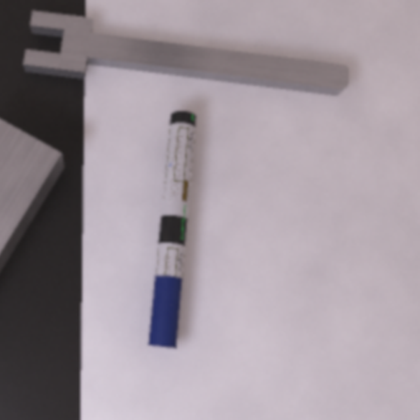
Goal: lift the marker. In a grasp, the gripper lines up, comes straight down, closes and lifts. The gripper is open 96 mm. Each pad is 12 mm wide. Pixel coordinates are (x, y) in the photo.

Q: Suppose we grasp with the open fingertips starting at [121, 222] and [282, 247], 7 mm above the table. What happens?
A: It's held firmly, and lifts cleanly.
